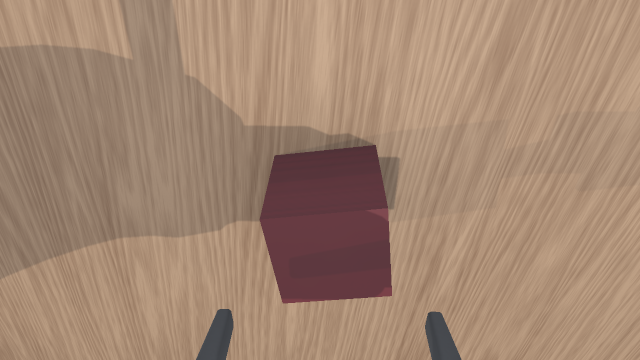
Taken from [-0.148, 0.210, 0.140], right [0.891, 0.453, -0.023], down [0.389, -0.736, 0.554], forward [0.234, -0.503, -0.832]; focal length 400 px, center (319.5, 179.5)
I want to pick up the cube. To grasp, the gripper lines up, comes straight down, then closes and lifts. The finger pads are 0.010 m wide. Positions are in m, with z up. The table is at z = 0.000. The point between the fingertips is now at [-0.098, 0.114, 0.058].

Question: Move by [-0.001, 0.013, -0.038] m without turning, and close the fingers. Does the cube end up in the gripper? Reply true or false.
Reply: true

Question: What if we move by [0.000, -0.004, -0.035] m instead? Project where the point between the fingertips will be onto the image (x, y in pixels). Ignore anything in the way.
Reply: [325, 250]

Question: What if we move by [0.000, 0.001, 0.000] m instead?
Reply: [330, 316]

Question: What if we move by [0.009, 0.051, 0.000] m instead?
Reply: [448, 219]
